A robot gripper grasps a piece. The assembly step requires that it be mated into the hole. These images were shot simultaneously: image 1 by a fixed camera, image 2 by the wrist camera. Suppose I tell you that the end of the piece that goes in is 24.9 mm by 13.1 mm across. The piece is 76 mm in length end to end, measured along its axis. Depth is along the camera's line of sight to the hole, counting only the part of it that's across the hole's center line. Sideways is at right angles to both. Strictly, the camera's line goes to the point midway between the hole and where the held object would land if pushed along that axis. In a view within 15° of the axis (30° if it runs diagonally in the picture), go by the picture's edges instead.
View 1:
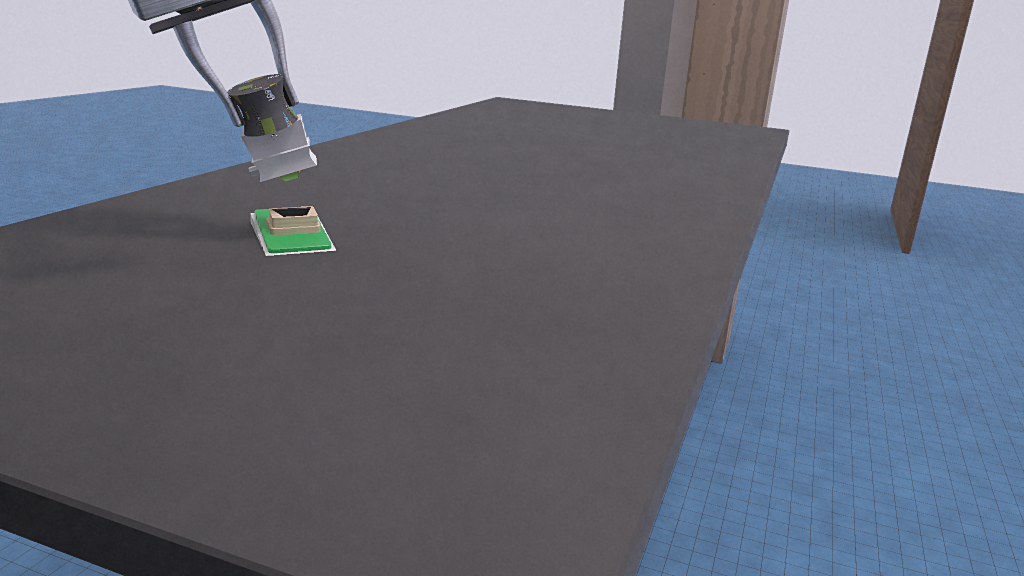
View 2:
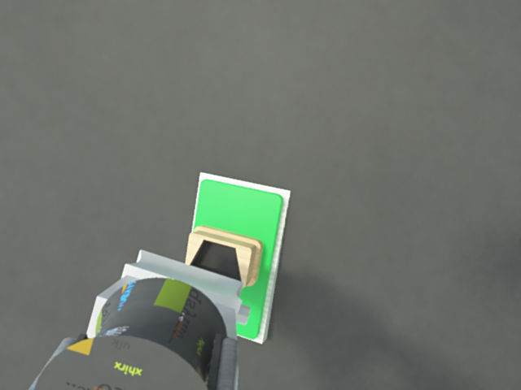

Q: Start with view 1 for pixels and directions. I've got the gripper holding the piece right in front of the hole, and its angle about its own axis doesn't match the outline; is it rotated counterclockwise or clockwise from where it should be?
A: It's rotated 9° clockwise from where it should be.

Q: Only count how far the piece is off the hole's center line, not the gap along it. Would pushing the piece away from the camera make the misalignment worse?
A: Yes

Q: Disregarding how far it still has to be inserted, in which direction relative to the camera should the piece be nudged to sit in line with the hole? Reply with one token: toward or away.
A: toward

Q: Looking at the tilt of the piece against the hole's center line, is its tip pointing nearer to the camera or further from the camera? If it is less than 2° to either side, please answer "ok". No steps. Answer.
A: ok

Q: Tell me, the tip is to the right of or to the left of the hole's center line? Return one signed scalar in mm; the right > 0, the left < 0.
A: -0.5
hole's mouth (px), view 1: [293, 212]
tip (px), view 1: [291, 177]
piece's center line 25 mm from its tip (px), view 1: [280, 148]
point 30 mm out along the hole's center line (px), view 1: [292, 176]
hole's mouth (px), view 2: [216, 259]
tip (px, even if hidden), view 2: [189, 281]
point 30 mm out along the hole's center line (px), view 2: [187, 277]
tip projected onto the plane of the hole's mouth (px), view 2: [216, 264]
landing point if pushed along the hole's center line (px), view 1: [292, 210]

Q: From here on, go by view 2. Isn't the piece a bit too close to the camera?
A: No

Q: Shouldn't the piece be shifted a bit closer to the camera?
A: Yes
